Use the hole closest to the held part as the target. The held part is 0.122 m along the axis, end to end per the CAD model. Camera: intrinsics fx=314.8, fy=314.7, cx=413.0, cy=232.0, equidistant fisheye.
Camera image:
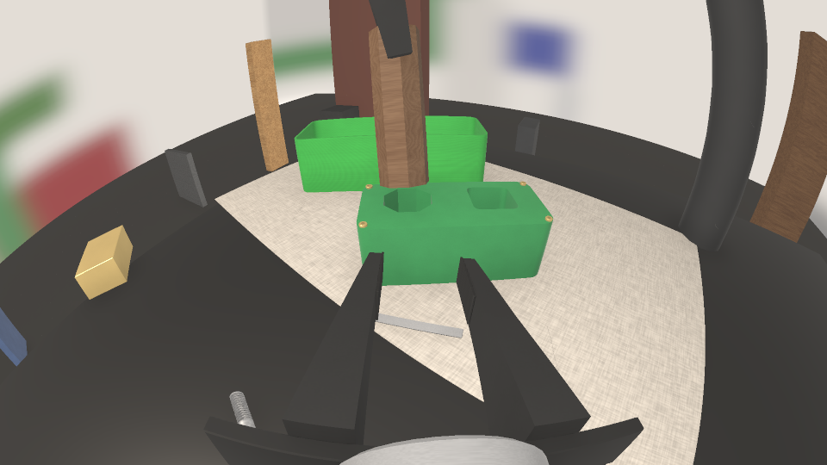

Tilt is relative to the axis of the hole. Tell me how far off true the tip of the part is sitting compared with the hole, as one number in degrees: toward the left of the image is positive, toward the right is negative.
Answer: -3°
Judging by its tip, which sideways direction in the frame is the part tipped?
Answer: Right
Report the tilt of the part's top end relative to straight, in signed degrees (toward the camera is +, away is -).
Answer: -16°
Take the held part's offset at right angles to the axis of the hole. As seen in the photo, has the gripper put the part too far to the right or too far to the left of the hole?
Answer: It has put it too far to the left.
